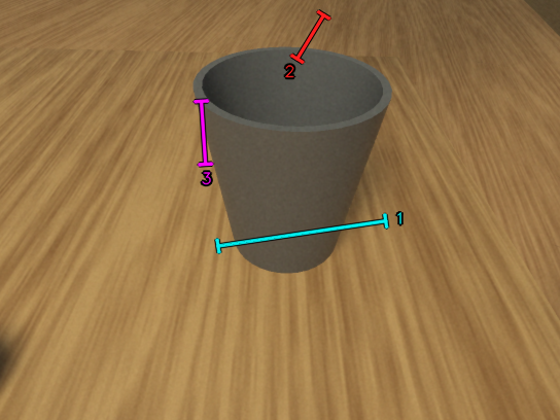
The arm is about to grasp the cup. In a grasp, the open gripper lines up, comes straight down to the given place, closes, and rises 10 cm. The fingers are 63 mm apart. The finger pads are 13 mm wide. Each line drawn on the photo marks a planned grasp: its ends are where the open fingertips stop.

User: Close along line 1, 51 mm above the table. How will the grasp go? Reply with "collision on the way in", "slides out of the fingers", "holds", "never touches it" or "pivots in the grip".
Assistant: never touches it
